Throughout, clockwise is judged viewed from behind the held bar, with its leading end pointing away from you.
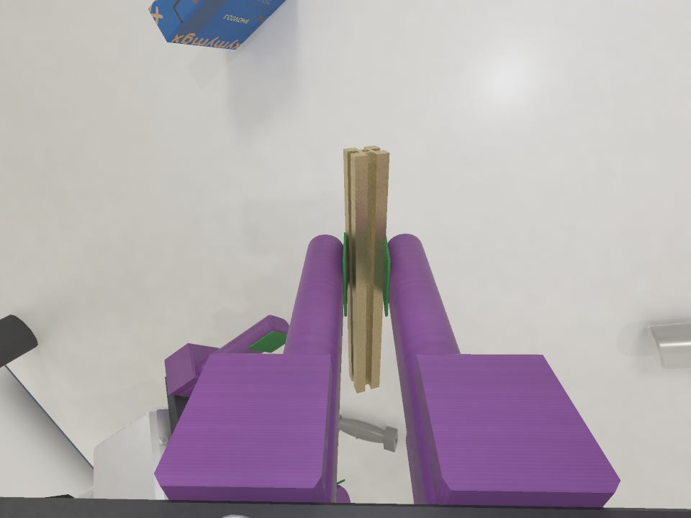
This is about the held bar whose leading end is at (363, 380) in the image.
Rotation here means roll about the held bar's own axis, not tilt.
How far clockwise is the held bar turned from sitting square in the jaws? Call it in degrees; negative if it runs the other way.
-19.5
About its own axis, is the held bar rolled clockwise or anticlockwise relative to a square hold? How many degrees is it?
19.5 deg anticlockwise
